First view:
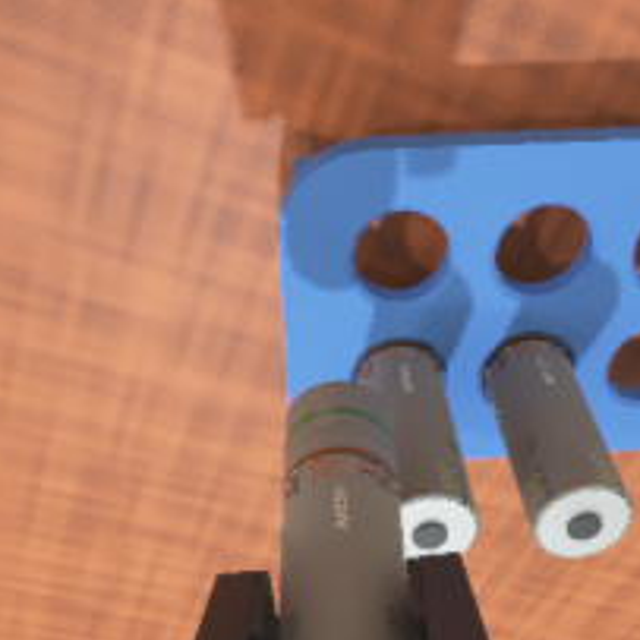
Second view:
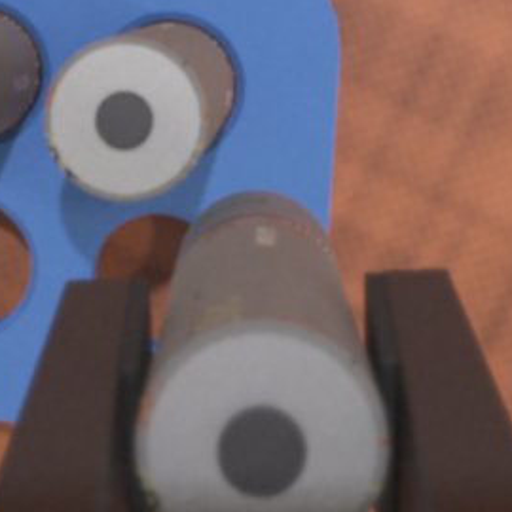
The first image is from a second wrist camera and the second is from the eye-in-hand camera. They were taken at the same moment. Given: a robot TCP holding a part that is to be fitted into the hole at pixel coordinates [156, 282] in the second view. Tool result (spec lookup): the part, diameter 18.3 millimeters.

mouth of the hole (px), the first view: [403, 260]
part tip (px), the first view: [338, 423]
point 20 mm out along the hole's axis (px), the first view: [416, 315]
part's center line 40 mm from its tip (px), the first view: [344, 600]
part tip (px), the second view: [256, 267]
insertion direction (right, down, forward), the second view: [0.05, 0.00, 1.00]
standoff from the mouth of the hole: 36 mm
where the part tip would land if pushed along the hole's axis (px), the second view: [267, 216]
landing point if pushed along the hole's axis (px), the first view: [325, 312]
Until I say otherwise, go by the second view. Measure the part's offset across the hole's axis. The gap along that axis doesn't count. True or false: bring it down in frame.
True
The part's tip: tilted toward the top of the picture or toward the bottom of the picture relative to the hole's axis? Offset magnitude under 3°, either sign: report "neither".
neither
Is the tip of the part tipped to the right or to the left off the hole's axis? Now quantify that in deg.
left, 2.9°
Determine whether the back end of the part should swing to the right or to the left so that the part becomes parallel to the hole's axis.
left
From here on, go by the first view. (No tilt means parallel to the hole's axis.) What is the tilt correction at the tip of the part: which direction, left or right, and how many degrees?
Left, 2.9°
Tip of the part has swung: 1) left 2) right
2
